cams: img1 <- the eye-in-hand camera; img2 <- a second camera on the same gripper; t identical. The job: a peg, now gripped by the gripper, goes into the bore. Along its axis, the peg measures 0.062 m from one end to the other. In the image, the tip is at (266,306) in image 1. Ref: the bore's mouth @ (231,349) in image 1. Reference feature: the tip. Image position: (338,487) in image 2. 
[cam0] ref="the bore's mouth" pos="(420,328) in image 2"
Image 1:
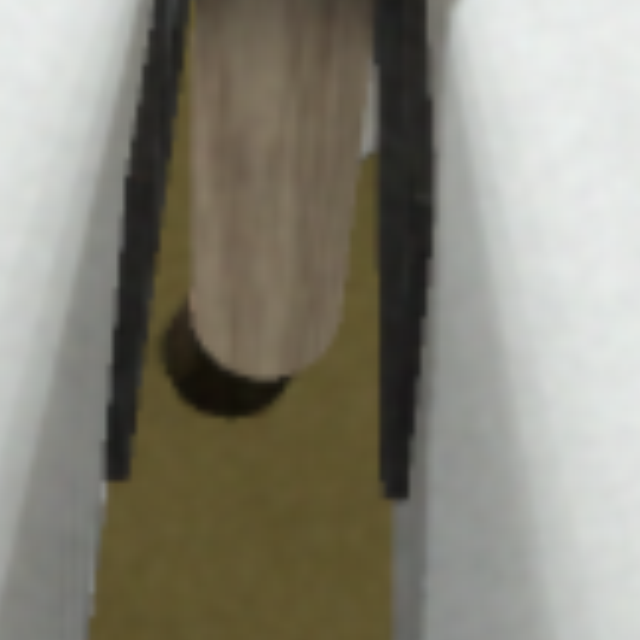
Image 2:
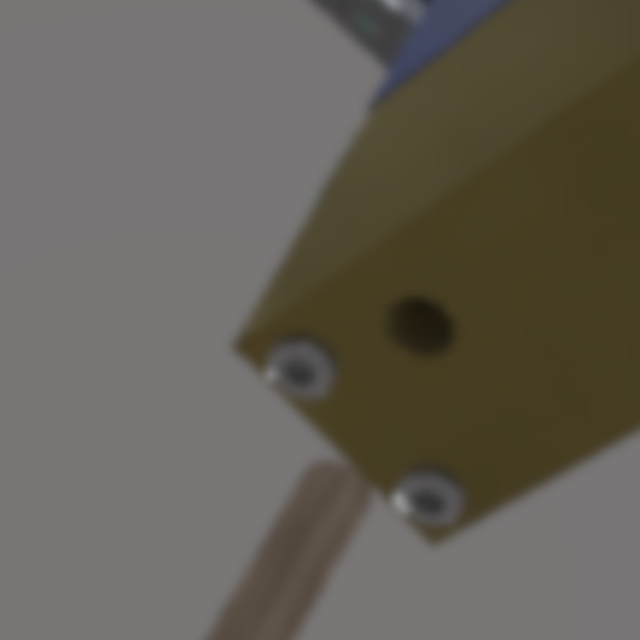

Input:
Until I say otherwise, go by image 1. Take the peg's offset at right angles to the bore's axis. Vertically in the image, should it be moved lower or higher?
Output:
Higher
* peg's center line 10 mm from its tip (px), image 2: (290,570)
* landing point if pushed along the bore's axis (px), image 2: (427,307)
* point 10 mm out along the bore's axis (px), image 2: (388,390)
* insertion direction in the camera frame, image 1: [-0.09, 0.33, 0.94]
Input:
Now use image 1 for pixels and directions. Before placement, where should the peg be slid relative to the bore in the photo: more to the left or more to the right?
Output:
It should be slid more to the left.
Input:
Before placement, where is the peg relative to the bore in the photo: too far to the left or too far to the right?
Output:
It's too far to the right.
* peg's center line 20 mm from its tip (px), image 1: (277,142)
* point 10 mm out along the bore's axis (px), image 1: (234,316)
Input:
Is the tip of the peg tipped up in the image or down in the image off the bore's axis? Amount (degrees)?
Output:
9° down
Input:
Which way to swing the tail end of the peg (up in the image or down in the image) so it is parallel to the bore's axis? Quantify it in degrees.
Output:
9° down
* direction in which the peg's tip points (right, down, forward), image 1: [-0.08, 0.47, 0.88]
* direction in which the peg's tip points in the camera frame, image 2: [0.43, -0.72, 0.54]
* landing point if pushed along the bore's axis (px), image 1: (252,397)
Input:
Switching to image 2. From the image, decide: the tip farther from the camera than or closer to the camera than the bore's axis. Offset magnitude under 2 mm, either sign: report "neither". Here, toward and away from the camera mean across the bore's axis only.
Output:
closer
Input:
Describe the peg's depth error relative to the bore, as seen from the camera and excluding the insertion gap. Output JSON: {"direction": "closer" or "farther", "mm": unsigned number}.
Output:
{"direction": "closer", "mm": 3}
